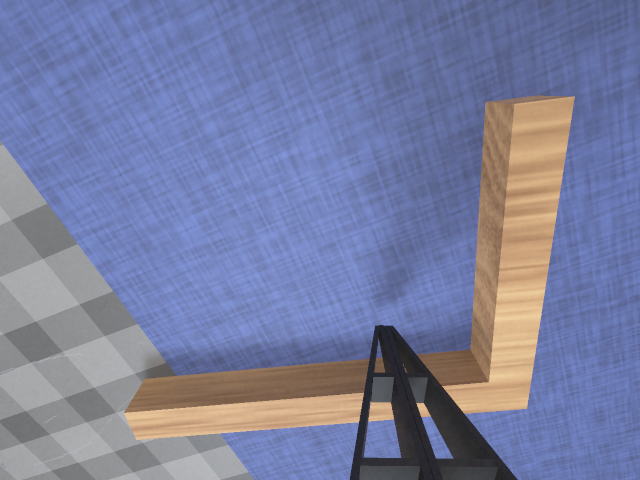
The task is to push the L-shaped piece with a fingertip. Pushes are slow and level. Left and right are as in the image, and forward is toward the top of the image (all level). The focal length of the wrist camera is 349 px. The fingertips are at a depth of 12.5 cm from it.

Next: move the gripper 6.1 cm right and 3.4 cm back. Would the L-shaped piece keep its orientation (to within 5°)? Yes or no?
No

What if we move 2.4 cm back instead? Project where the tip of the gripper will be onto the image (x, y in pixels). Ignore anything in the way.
(379, 380)

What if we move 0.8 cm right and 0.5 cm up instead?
(408, 338)

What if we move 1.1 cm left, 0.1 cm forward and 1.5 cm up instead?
(357, 357)

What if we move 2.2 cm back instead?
(379, 377)

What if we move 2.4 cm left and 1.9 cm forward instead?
(317, 283)

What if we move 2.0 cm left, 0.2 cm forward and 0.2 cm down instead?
(326, 321)
